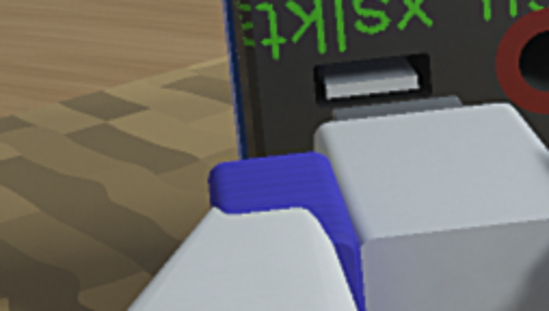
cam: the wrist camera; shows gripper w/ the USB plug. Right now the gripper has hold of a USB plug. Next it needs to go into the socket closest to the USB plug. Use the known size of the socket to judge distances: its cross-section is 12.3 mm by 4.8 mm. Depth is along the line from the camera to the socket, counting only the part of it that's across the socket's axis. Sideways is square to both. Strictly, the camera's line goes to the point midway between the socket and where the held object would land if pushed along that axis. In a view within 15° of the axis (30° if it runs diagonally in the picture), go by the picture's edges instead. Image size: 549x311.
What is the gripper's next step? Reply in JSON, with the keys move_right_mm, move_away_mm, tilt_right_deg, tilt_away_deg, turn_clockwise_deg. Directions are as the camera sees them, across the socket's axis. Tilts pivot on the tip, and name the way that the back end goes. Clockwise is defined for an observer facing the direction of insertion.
{"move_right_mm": -0.1, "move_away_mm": 0.0, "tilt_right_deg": 0, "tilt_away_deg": 0, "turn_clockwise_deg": 0}
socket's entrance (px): (372, 80)
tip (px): (396, 124)
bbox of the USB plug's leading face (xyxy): [331, 94, 460, 153]
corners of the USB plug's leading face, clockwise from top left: (331, 109), (457, 94), (460, 139), (335, 153)
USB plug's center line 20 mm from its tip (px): (434, 197)
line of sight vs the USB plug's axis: 20 deg
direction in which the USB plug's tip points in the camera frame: [-0.04, -0.23, 0.97]
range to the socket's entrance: 16.0 cm

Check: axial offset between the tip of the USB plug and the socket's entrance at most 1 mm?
no
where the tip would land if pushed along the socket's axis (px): (373, 80)
